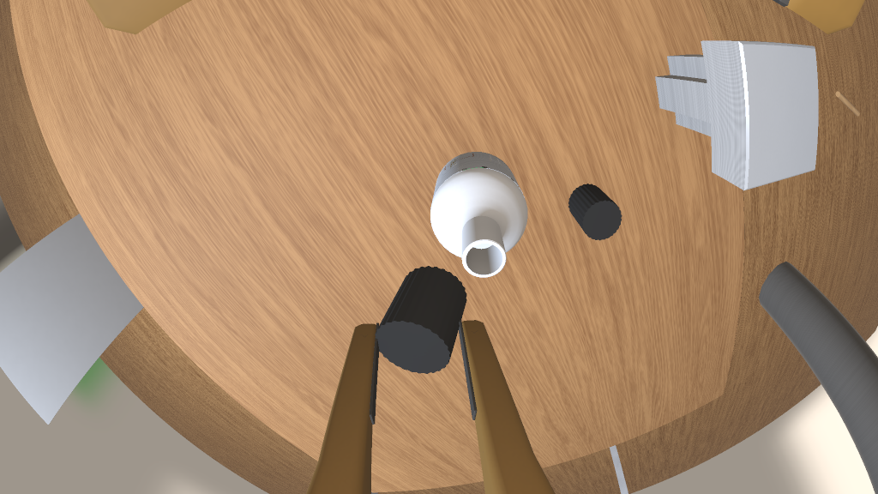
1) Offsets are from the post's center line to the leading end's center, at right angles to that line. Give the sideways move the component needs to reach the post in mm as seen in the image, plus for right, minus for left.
+17.0 mm

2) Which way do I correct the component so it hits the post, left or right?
right

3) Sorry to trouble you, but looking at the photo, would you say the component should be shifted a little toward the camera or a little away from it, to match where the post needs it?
toward

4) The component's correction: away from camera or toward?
Toward the camera.

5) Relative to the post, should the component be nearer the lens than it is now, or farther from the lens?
Nearer

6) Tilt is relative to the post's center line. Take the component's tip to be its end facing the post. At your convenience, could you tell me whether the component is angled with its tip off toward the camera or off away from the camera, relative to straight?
Toward

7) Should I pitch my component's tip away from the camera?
Yes.

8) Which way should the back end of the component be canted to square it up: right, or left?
It should be canted right.

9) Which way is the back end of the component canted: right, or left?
It's canted left.

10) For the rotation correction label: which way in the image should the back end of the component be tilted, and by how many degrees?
Right, 11°
